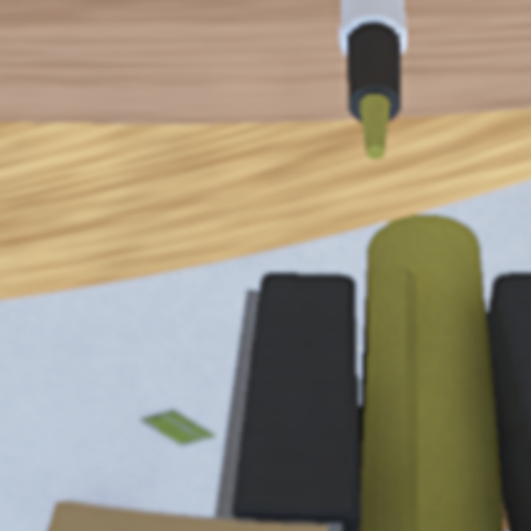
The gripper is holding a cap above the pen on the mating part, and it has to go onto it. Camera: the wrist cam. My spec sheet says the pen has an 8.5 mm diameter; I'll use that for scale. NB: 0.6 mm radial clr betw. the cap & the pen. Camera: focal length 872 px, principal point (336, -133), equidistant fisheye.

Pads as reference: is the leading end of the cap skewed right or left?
right
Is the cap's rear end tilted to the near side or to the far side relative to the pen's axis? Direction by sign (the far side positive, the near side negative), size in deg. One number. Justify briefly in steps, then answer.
Leading end at (423, 251)
30 mm back along its center line: (428, 475)
If it were straight, that would be at (437, 482)
The difference has a component of 7.1 px to the near side
At about 4.12 px/mm, that's 7.1 / 4.12 = 1.7 mm
Its rear end leans asin(1.7 / 30) = 3° that way, so its leading end points to the far side
Final answer: -3
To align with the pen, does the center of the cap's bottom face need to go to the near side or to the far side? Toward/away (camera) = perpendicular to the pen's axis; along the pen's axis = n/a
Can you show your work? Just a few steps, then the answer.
Leading end at (423, 251), pen at (375, 152)
Gap along the axis ≈ 18.6 mm
Pushed straight on, it lands at (416, 143)
Its miss has a component of 7.2 px to the near side
Scale that way ≈ 5.36 px/mm
Offset = 7.2 / 5.36 = 1.3 mm
Final answer: far side
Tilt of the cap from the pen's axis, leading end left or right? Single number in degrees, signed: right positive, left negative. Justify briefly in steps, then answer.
Leading end at (423, 251)
30 mm back along its center line: (428, 475)
If it were straight, that would be at (437, 482)
The difference has a component of 9.5 px left
At about 10.83 px/mm, that's 9.5 / 10.83 = 0.9 mm
Its rear end leans asin(0.9 / 30) = 2° that way, so its leading end points right
Final answer: 2
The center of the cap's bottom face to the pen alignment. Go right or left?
left
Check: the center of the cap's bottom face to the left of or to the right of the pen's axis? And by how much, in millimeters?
right, 5.4 mm
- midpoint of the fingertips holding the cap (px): (419, 324)
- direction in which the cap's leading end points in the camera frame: [0.06, -0.38, 0.92]
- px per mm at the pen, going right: 7.5
